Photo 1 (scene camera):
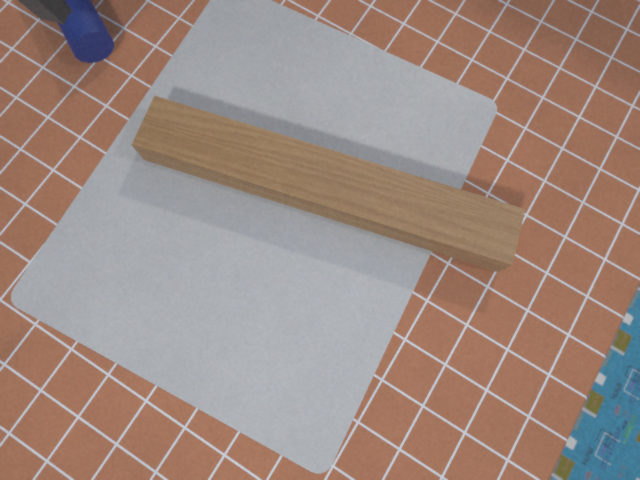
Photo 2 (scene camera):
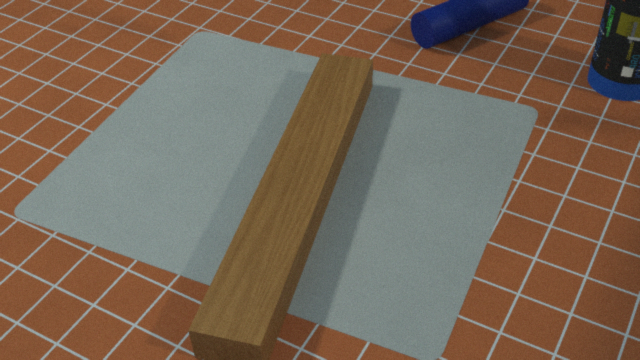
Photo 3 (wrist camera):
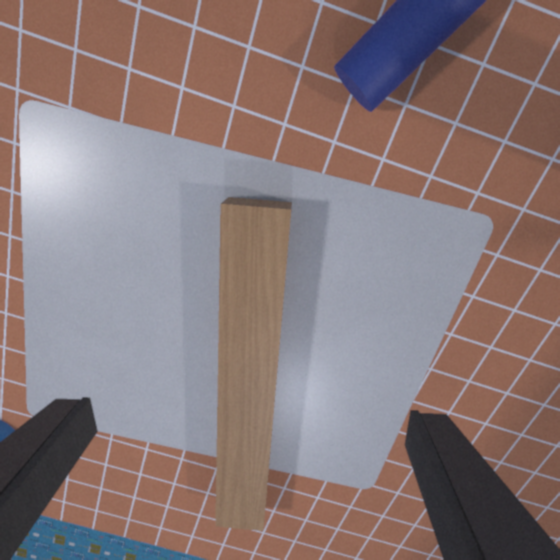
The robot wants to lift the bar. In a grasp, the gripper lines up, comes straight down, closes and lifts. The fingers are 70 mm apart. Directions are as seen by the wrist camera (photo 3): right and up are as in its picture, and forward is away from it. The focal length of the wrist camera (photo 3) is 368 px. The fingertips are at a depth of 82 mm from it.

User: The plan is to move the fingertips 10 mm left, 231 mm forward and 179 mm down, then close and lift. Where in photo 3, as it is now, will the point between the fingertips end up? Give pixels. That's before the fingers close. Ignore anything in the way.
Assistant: [259, 526]

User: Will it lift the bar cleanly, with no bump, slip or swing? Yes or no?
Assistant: No

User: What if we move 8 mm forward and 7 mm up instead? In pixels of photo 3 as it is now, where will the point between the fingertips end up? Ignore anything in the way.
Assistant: [250, 377]

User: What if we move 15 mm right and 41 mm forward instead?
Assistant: [302, 373]

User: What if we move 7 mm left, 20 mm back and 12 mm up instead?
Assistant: [198, 393]
